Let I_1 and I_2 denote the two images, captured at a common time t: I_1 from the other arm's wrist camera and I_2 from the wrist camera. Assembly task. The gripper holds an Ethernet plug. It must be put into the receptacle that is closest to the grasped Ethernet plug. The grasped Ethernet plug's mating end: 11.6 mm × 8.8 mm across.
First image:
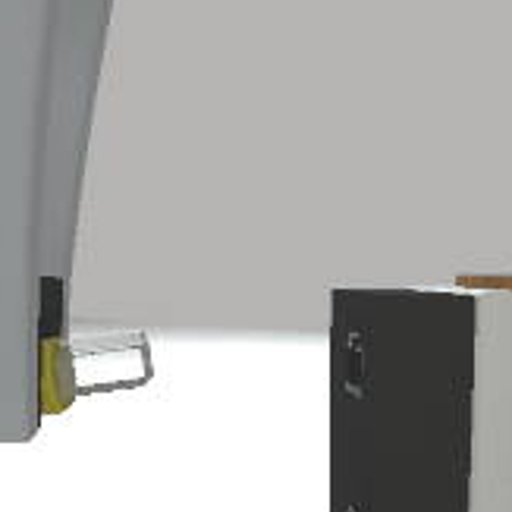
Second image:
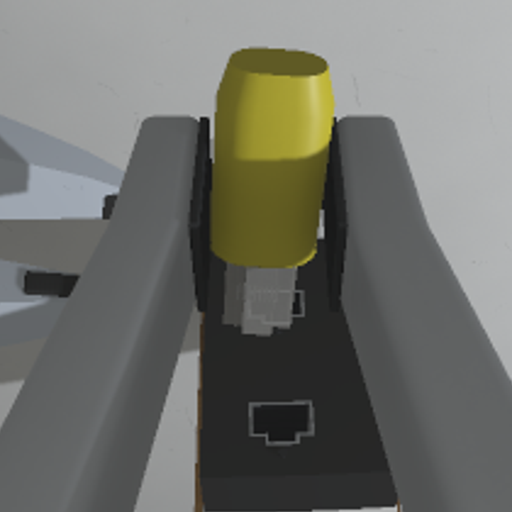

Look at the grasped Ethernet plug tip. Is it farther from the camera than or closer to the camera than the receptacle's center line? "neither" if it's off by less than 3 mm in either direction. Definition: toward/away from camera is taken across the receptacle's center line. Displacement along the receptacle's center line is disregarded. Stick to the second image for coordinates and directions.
neither
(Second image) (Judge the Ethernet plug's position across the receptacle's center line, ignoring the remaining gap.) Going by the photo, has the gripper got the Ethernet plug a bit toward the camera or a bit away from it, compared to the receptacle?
A bit toward the camera, 2.3 mm.
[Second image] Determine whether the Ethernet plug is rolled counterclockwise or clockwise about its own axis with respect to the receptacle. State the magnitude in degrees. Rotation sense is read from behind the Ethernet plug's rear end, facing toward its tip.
Clockwise, 2°
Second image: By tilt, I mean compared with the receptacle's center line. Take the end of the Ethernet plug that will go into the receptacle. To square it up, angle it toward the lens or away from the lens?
Away from the lens
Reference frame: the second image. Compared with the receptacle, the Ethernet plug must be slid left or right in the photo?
Right
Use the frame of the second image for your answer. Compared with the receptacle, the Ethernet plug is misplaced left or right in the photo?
Left
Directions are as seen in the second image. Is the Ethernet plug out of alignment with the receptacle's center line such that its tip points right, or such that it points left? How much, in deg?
Left, 4°
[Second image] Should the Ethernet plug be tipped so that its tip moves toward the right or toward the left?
Its tip should move toward the right.
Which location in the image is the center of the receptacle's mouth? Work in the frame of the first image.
(353, 369)
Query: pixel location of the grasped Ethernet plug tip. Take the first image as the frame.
(147, 362)
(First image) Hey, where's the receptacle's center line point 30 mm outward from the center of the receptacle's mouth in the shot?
(188, 371)
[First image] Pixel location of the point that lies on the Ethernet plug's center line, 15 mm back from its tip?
(64, 374)
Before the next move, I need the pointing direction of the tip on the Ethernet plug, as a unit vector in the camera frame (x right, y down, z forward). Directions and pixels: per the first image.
[0.98, -0.14, 0.13]
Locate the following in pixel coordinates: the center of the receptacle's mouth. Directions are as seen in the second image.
(281, 418)
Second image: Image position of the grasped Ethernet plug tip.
(256, 314)
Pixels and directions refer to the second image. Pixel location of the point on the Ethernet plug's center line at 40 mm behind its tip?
(274, 110)
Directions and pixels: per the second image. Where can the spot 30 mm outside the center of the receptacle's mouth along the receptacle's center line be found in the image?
(283, 330)
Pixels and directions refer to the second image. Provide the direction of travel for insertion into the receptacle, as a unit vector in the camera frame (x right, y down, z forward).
[0.00, 0.76, 0.65]
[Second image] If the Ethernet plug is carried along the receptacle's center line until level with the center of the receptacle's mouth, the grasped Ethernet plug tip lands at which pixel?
(258, 427)
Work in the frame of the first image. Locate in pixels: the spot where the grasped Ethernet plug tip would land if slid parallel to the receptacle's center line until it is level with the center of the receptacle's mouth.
(359, 360)
